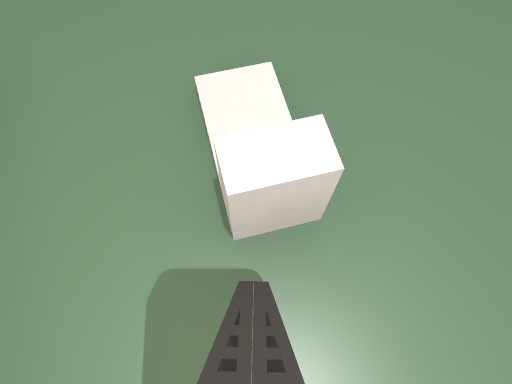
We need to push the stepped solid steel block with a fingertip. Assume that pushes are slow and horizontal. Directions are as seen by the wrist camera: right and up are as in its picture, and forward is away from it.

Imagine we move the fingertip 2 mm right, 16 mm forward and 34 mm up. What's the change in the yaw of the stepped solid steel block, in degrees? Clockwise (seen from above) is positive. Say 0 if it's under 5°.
0

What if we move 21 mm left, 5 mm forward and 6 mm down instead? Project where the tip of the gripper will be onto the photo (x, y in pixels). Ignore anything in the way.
(182, 305)

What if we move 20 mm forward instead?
(254, 274)

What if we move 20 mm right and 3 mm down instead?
(323, 301)

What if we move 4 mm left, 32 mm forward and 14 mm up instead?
(243, 228)

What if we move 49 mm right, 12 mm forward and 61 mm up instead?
(406, 89)
